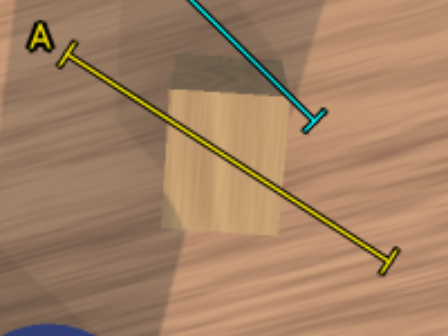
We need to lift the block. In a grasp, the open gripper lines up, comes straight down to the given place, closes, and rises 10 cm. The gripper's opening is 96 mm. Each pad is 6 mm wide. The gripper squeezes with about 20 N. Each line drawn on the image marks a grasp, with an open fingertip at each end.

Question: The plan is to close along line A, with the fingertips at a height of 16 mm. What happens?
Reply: It's held firmly, and lifts cleanly.
